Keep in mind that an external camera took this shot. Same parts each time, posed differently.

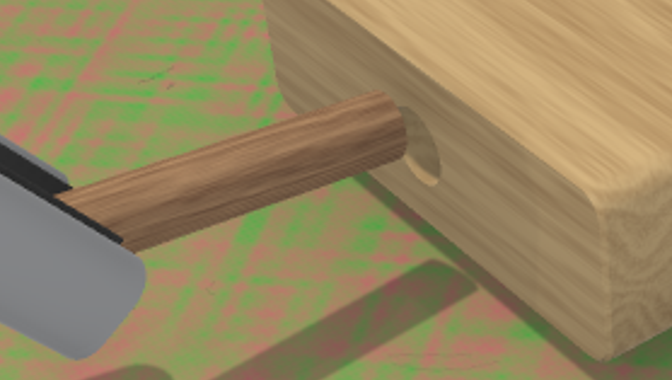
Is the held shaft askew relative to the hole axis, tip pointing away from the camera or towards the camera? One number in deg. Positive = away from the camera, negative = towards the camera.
+5.8
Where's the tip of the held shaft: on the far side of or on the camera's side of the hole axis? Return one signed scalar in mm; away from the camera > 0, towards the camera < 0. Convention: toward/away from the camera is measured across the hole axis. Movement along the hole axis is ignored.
-5
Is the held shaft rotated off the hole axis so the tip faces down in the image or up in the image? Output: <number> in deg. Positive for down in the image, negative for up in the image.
+4.1
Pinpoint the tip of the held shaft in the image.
(386, 125)

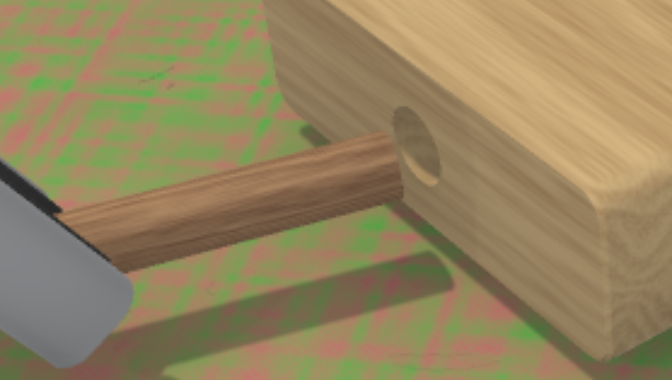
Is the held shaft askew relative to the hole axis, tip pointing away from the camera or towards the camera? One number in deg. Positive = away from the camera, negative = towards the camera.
-13.4
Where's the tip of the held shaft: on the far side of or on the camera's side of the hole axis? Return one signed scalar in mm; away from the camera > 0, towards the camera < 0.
+1
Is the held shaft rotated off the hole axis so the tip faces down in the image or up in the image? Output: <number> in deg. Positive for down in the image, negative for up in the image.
+9.4
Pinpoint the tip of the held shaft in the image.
(392, 165)

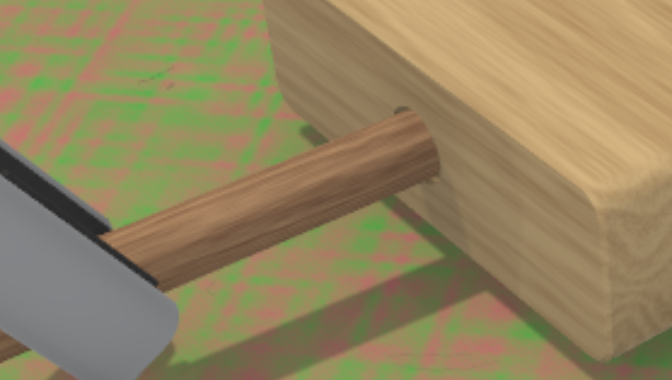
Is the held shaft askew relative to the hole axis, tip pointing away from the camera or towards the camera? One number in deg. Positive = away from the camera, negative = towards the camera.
-4.1
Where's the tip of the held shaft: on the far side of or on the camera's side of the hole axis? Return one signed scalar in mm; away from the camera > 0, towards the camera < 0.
-4
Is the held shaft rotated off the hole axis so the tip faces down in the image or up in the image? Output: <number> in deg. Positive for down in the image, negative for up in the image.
+1.3
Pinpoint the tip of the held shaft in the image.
(421, 143)

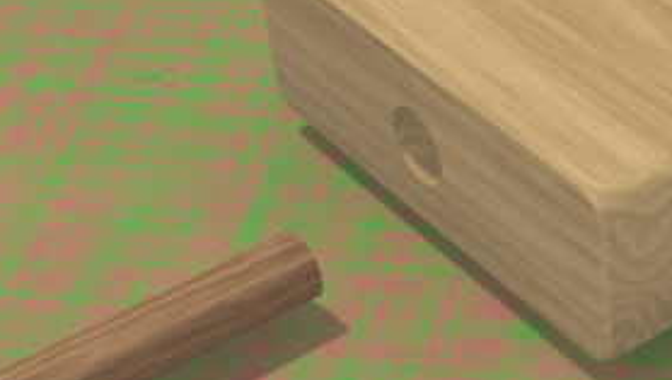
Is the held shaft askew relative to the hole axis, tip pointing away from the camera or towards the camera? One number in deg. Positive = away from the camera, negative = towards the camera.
+1.8
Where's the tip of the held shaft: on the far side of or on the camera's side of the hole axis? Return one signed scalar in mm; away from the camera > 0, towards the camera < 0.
+8
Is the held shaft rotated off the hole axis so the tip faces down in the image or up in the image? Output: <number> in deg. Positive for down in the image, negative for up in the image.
-1.4
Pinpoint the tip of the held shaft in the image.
(302, 263)

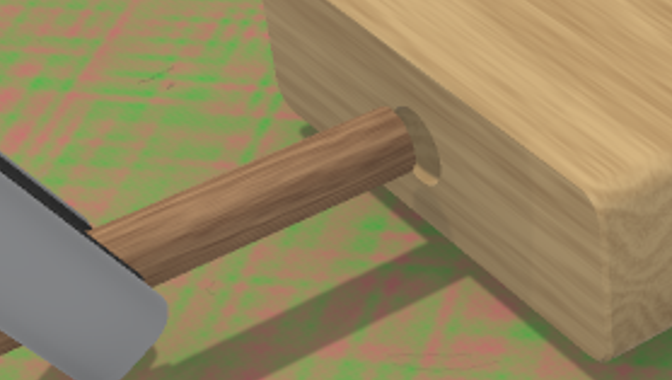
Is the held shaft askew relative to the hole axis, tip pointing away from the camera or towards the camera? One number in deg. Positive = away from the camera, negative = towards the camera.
+0.5
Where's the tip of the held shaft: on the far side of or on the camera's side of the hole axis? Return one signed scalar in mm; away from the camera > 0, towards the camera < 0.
+2
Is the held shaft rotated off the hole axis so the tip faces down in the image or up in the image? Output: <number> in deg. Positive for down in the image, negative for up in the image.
+0.3
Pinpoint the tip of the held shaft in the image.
(395, 139)

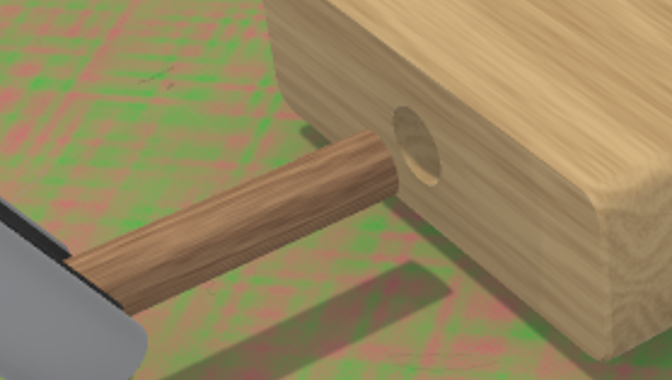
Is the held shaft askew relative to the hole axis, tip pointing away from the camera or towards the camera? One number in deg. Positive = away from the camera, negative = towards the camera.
0.0
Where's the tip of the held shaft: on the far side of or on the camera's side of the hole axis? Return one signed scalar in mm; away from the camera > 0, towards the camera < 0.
0
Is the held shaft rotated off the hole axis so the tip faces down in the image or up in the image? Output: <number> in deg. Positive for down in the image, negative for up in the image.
0.0
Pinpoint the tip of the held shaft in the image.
(379, 162)

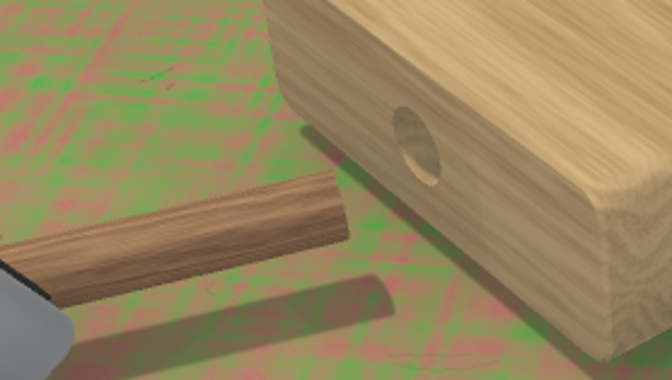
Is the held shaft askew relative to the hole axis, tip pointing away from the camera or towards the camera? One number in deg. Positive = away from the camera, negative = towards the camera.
-15.3
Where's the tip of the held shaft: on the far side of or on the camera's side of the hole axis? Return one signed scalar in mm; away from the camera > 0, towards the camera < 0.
+3
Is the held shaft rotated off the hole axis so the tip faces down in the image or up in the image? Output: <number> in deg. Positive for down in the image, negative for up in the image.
+11.0
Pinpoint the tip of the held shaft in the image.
(339, 205)

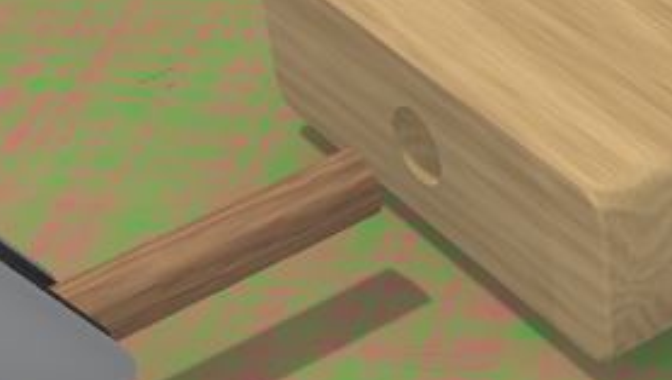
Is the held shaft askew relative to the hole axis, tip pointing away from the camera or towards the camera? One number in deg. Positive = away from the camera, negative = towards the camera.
+1.0
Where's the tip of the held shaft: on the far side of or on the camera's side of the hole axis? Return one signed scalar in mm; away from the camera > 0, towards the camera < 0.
+1
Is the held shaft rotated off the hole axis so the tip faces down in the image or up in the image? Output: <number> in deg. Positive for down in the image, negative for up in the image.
-1.3
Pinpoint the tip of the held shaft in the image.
(362, 180)
